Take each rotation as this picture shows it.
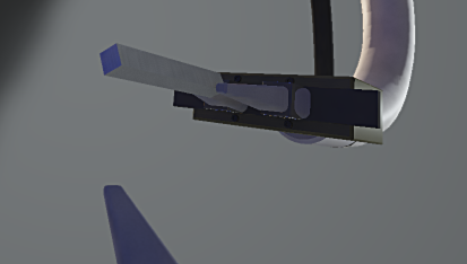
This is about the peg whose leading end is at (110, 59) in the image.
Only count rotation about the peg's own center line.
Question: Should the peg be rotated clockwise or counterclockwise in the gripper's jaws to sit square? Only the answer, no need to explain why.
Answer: clockwise
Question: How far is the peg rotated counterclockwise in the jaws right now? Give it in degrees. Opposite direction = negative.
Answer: 26
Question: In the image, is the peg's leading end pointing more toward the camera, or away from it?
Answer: toward
